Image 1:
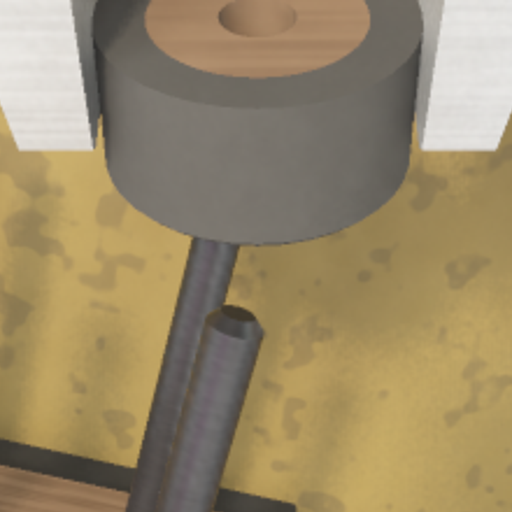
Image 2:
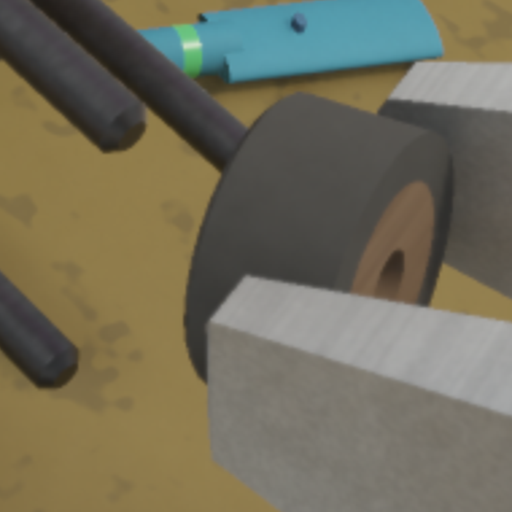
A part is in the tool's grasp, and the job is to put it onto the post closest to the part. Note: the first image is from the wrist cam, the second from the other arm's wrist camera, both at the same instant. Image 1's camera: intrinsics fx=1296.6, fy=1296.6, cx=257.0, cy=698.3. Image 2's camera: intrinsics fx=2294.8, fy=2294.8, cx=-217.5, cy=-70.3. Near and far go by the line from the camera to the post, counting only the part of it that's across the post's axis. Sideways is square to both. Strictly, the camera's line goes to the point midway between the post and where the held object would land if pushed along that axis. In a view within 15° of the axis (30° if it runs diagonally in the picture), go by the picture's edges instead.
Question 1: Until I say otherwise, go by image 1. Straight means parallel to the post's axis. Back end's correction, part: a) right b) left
a

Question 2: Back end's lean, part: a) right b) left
b

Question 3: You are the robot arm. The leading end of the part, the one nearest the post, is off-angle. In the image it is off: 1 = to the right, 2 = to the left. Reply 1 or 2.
1

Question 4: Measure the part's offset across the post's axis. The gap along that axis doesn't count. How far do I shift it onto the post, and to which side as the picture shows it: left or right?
2 mm to the right

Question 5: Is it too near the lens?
No

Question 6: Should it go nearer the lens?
Yes

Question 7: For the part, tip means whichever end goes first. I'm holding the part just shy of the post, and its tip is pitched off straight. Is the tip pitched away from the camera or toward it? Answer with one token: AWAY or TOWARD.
AWAY

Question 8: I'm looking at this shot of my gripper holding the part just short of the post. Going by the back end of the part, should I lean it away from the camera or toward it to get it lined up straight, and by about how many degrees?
Away from the camera, 18°
